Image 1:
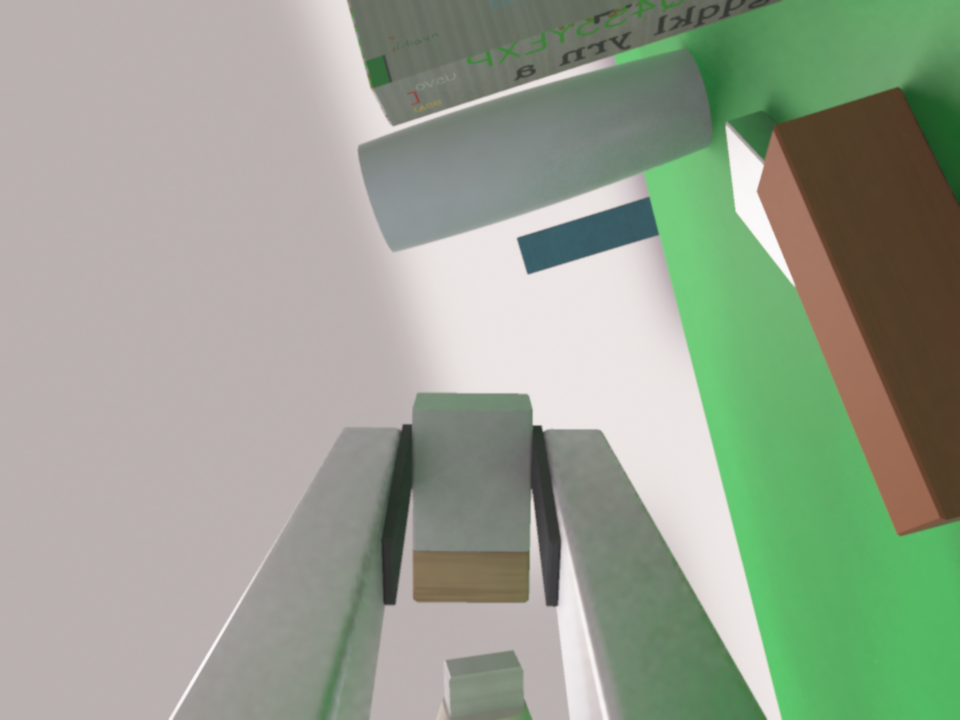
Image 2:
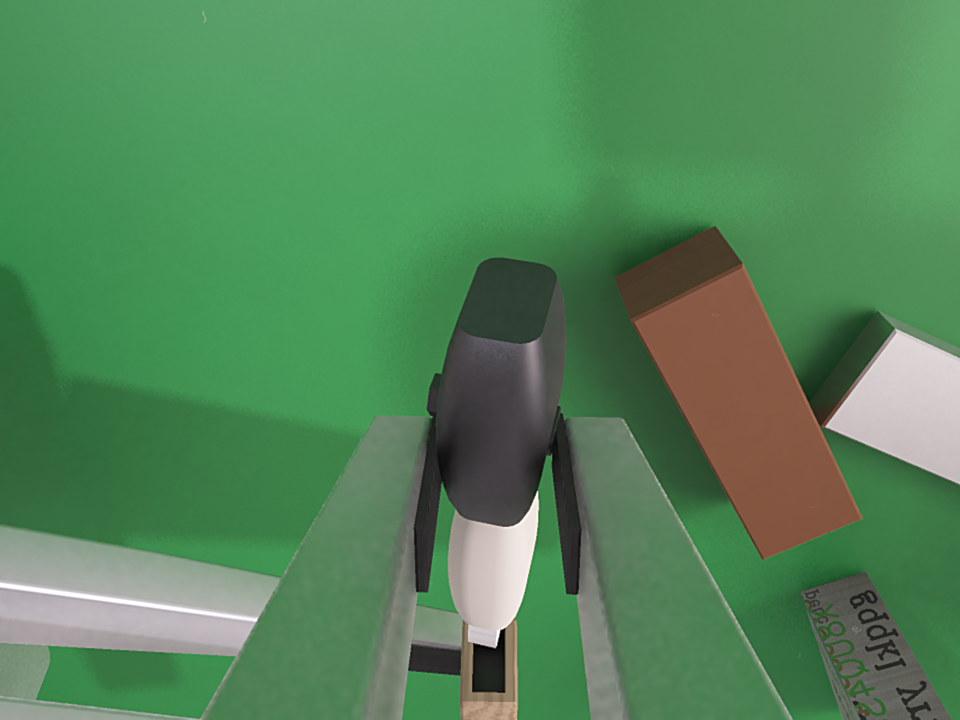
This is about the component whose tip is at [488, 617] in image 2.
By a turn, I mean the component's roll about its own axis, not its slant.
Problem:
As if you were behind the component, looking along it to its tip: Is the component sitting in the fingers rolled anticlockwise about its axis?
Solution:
no
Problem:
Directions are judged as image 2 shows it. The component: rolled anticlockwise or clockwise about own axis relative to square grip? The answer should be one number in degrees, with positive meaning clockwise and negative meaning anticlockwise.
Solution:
11.9
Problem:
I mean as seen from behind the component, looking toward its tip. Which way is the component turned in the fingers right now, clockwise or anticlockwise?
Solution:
clockwise
